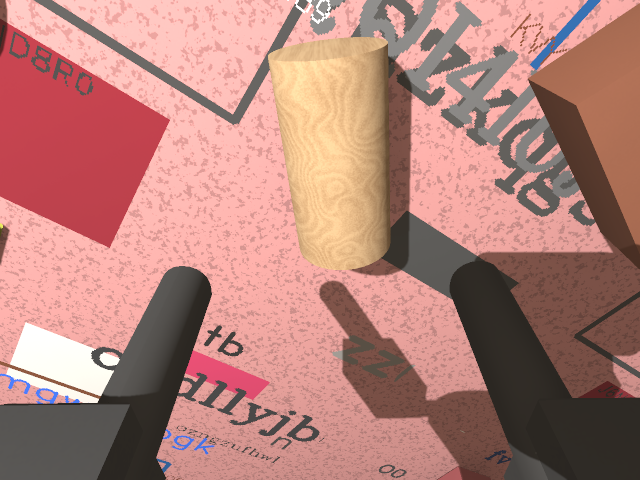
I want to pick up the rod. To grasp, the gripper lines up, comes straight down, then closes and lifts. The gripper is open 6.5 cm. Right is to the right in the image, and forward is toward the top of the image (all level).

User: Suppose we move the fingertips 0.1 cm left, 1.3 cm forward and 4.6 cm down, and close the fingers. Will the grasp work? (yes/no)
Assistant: no

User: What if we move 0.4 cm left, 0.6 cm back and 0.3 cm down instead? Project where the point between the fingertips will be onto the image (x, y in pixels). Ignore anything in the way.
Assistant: [316, 290]

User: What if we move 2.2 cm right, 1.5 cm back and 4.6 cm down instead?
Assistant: [383, 236]
